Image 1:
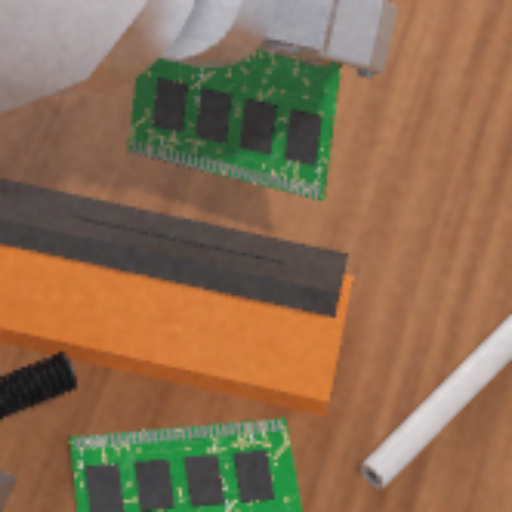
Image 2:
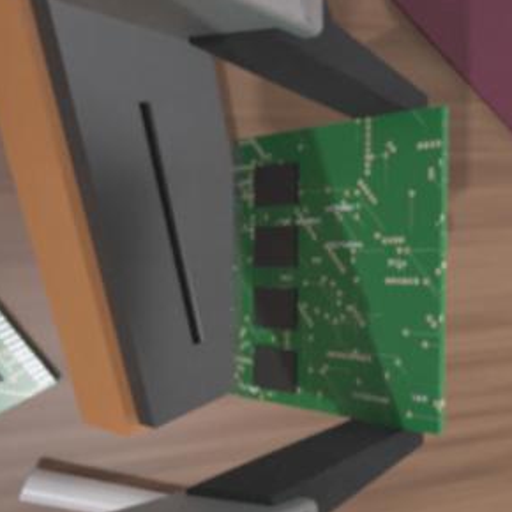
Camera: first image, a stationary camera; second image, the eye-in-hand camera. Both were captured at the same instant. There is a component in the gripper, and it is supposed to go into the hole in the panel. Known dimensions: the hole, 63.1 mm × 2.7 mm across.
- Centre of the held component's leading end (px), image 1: (224, 175)
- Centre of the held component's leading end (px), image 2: (234, 267)
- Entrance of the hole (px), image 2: (172, 228)
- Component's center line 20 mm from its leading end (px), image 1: (232, 109)
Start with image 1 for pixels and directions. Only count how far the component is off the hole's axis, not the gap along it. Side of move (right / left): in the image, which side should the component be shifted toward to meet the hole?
Left
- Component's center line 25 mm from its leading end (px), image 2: (302, 268)
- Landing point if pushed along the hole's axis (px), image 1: (210, 246)
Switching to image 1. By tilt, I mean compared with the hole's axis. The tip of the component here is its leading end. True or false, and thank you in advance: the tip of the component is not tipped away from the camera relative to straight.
False
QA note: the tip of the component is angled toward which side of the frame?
Right
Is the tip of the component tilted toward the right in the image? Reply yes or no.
yes
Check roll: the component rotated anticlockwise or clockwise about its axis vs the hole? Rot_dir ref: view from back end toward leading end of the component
Clockwise
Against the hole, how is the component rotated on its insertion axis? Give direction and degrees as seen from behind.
Clockwise 15.1°
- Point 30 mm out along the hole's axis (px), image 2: (249, 231)
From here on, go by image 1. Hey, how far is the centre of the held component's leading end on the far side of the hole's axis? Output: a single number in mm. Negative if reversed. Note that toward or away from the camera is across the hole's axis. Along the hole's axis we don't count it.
-0.6
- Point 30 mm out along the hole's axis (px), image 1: (198, 142)
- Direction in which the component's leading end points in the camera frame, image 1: [-0.11, 0.98, 0.16]
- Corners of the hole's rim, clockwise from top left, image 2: (139, 102), (149, 102), (202, 341), (193, 345)
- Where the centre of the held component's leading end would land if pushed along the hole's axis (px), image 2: (180, 263)
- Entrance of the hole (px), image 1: (180, 239)
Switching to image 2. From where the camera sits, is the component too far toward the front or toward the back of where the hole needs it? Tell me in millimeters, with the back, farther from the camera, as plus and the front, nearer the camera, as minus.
+2.6 mm
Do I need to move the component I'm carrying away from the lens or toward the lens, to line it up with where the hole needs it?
I need to move it toward the lens.
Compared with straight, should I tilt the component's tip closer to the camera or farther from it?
Closer to the camera.
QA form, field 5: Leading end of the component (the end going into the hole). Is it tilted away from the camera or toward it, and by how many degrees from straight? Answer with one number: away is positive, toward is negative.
3.4°
